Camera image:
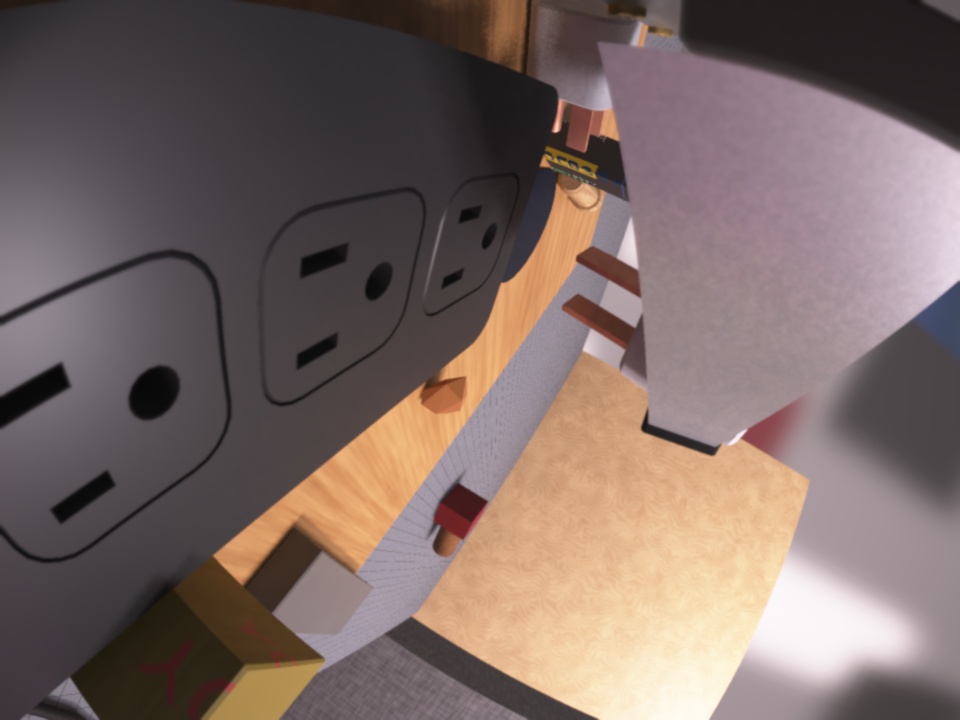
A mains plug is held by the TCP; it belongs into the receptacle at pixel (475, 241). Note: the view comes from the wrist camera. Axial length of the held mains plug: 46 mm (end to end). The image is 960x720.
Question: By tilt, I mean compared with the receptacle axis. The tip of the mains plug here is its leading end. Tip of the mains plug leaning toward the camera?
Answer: No
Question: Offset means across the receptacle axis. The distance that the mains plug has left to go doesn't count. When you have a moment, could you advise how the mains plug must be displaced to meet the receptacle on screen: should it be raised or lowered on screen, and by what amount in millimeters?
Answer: Lowered, 4.6 mm
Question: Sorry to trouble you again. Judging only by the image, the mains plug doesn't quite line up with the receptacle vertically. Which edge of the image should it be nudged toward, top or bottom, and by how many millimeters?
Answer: Bottom, 4.6 mm
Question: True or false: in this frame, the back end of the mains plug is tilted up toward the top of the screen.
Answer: False
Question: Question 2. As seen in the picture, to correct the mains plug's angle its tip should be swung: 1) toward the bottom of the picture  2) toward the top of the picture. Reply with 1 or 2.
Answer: 1
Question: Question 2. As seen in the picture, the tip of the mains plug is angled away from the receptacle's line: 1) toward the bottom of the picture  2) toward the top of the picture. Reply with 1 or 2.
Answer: 2
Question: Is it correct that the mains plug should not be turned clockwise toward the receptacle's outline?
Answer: No
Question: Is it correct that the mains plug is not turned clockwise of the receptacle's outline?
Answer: Yes
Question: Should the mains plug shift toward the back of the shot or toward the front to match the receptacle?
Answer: Toward the front
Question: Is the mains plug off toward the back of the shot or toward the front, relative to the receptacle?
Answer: Toward the back
